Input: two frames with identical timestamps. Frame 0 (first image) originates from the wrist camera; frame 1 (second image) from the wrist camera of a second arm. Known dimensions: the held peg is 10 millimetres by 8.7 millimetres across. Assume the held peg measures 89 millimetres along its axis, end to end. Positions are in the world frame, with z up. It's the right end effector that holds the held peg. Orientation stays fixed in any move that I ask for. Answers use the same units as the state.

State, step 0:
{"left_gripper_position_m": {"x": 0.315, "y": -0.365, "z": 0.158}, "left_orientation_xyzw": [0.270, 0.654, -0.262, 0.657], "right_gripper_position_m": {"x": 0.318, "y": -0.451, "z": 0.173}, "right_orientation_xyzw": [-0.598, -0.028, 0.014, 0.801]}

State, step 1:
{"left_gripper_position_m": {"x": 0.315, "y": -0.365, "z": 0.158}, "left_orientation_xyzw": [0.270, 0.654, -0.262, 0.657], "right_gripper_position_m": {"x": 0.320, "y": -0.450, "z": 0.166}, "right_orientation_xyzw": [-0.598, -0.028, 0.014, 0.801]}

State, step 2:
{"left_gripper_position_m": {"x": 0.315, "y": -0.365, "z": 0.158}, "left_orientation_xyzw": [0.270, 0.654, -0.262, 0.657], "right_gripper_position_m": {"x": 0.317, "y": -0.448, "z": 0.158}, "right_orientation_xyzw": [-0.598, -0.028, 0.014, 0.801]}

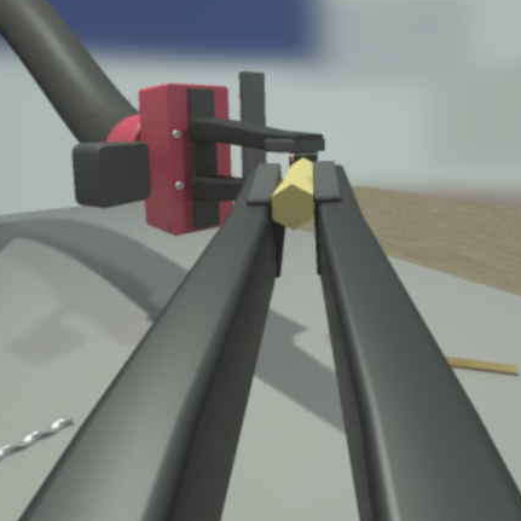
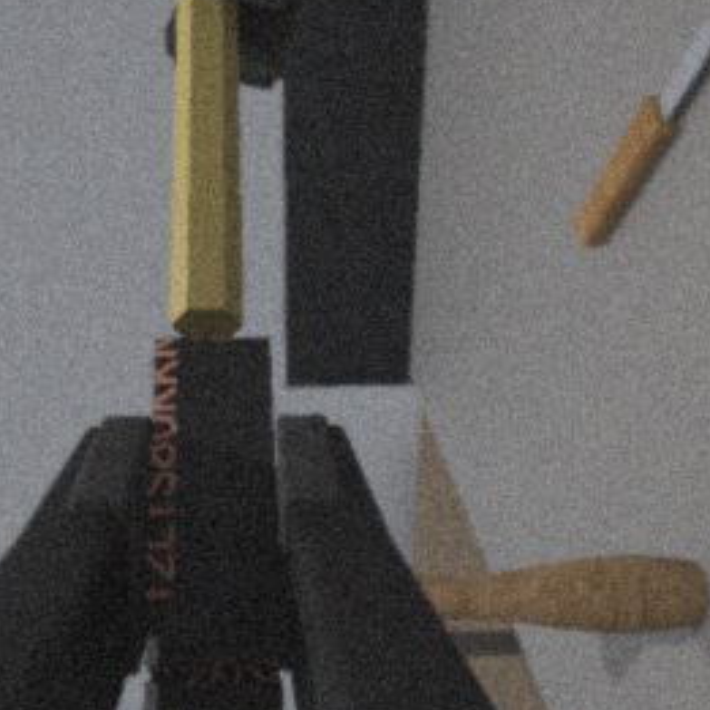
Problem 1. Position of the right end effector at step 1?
{"x": 0.320, "y": -0.450, "z": 0.166}
